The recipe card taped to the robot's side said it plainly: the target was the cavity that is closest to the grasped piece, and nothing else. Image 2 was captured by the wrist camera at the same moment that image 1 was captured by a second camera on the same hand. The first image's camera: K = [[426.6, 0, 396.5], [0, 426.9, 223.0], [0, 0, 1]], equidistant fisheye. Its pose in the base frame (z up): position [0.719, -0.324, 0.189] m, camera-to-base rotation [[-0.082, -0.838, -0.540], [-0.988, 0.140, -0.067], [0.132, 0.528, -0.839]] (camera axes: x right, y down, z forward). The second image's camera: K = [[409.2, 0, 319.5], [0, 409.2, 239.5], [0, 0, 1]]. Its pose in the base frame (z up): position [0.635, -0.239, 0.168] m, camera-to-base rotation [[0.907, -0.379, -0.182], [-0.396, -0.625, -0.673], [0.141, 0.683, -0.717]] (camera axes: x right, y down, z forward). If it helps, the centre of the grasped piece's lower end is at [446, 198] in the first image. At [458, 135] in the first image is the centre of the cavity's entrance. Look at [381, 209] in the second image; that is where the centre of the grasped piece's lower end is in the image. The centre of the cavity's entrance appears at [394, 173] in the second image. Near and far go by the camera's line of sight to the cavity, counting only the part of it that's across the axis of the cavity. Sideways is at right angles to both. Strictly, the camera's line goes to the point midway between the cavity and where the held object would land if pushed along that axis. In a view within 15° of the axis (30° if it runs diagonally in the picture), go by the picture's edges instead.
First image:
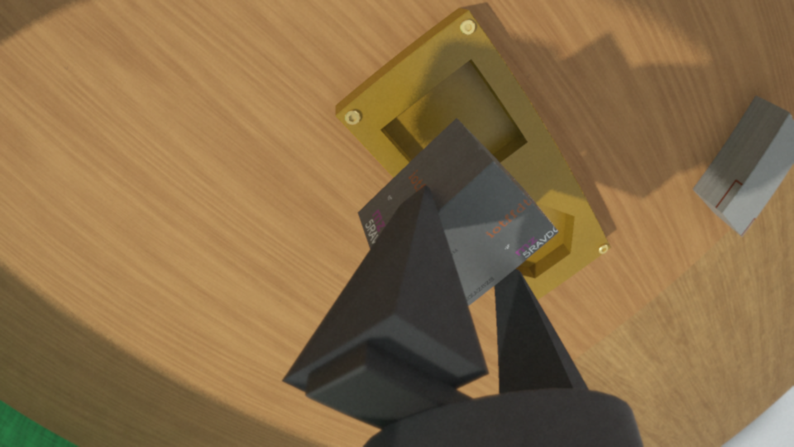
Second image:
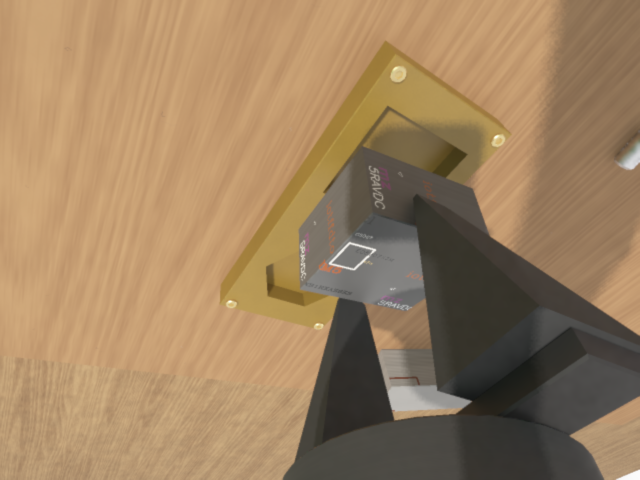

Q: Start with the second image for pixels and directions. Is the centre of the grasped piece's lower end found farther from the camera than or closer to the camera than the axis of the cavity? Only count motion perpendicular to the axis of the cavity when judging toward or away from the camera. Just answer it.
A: Closer

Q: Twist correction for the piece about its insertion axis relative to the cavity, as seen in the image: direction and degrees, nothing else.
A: clockwise 6°

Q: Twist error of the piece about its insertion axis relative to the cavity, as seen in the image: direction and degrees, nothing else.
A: counterclockwise 6°

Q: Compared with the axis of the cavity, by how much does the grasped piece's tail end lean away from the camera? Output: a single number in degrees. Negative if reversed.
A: 8

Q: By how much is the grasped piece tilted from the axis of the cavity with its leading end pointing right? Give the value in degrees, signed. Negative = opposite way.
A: 9
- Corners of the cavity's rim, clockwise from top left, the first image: [380, 129], [471, 58], [527, 142], [445, 203]
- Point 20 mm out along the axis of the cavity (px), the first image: [469, 151]
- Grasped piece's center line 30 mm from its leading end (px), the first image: [475, 247]
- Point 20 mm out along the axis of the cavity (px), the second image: [406, 197]
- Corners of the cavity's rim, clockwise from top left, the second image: [387, 105], [467, 154], [400, 226], [322, 192]
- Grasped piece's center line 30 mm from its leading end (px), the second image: [392, 270]
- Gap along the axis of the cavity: 36.9 mm
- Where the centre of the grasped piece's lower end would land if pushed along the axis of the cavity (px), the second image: [362, 161]
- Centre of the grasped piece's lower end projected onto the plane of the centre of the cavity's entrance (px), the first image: [428, 162]

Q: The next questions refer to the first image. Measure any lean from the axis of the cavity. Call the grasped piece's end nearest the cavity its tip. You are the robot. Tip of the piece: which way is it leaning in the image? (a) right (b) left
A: b

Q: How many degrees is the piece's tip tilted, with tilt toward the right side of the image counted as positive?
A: -3°
